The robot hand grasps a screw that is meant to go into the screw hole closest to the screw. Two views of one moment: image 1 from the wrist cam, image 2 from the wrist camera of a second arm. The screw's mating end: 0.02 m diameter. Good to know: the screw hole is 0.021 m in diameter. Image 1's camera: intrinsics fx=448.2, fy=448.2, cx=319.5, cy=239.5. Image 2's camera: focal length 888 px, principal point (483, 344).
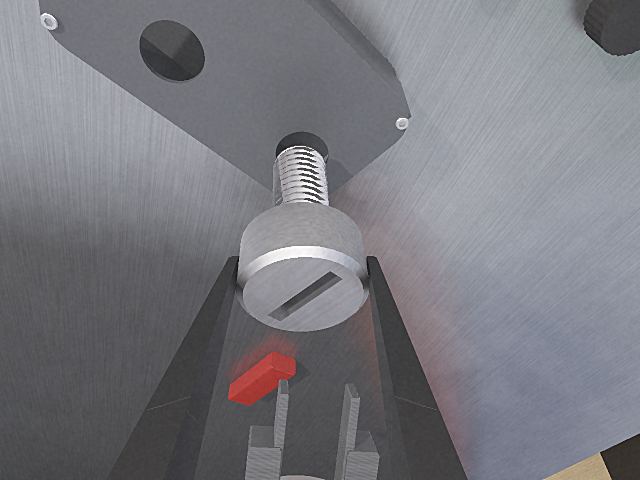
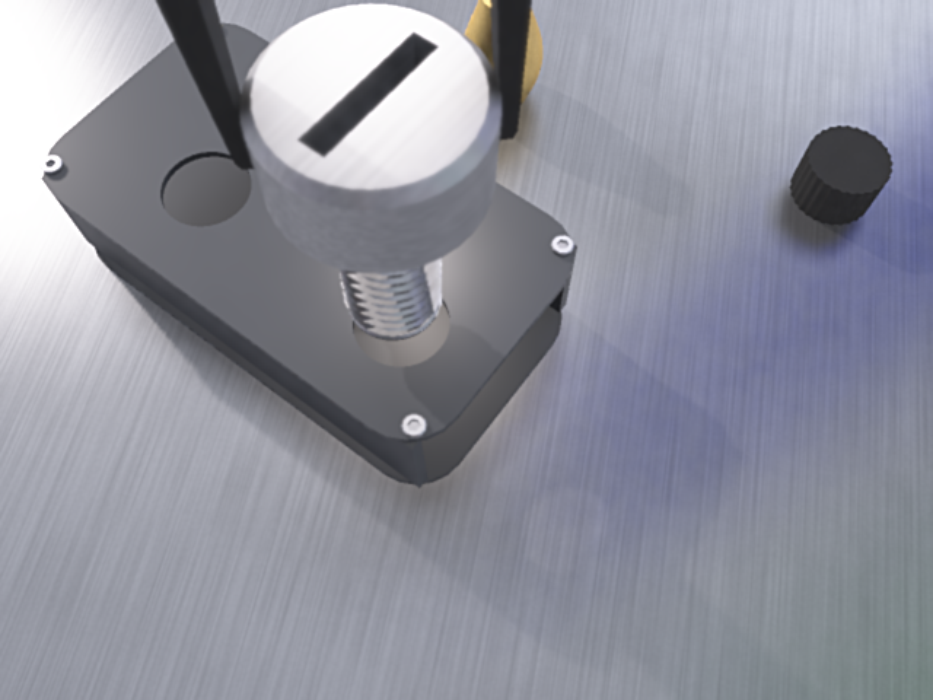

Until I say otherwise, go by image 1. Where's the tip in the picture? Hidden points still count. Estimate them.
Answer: (299, 166)
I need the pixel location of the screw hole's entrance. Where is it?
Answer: (302, 154)
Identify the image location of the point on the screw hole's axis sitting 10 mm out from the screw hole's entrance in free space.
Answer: (301, 170)
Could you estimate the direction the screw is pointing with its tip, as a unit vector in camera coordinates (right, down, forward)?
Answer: [-0.05, -0.71, 0.70]
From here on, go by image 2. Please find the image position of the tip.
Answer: (394, 300)
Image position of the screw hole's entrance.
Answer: (401, 322)
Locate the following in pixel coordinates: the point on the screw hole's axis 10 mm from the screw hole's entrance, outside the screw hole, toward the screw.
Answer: (397, 300)
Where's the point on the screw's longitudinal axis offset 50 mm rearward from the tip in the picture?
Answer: (377, 147)
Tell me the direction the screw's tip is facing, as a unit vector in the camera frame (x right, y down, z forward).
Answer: [-0.04, 0.43, 0.90]
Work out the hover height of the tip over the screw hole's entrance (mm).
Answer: 9 mm
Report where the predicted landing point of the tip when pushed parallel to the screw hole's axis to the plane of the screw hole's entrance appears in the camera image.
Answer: (397, 319)
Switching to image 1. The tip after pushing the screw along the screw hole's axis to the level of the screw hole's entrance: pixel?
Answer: (300, 153)
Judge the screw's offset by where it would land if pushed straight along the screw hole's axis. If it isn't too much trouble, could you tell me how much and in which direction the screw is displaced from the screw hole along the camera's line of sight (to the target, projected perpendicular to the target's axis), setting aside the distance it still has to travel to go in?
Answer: 1 mm toward the camera
